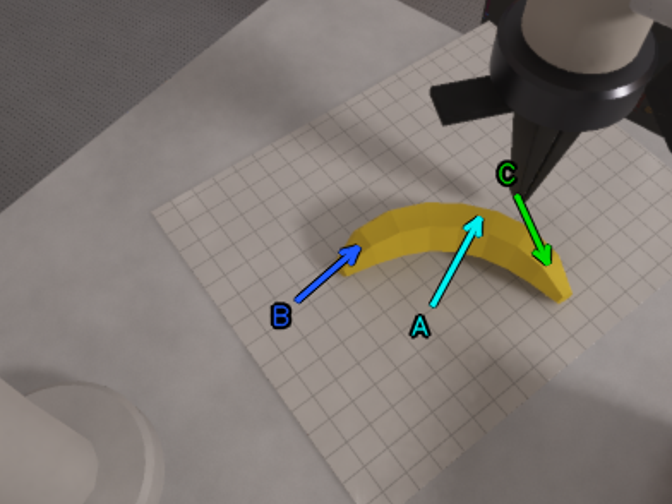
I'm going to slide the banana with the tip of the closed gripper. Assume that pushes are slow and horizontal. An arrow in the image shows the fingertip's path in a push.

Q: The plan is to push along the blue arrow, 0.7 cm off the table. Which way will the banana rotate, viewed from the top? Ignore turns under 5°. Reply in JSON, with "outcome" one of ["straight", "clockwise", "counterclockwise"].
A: {"outcome": "clockwise"}
